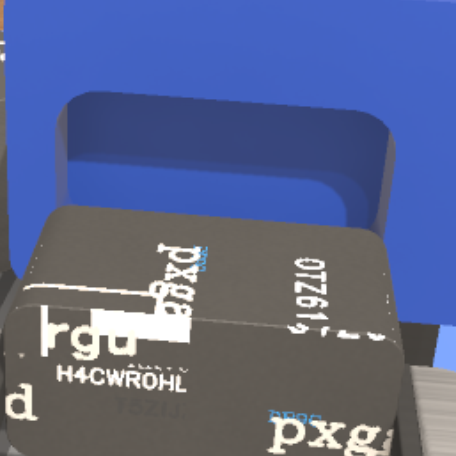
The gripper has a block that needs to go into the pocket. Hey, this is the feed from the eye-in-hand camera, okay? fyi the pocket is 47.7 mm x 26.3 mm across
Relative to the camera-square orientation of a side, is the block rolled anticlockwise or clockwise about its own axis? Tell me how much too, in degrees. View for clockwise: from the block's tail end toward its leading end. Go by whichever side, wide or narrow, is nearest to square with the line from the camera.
Anticlockwise, 2.1°

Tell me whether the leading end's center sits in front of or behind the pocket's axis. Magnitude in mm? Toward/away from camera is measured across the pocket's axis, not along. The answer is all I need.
Behind, 2.6 mm

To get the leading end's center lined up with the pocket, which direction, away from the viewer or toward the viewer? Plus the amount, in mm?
Toward, 2.6 mm

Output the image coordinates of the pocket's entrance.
(221, 186)

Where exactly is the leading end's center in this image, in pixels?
(210, 288)

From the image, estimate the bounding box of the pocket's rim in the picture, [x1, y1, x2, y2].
[55, 87, 402, 279]

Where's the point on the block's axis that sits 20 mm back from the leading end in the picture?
(199, 384)

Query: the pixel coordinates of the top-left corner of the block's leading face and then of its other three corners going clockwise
(44, 202), (390, 230), (369, 370), (45, 341)

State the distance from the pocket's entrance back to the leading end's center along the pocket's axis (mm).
23.5 mm

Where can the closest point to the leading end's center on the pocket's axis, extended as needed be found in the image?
(211, 270)

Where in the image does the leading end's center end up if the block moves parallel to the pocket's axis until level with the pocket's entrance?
(220, 202)
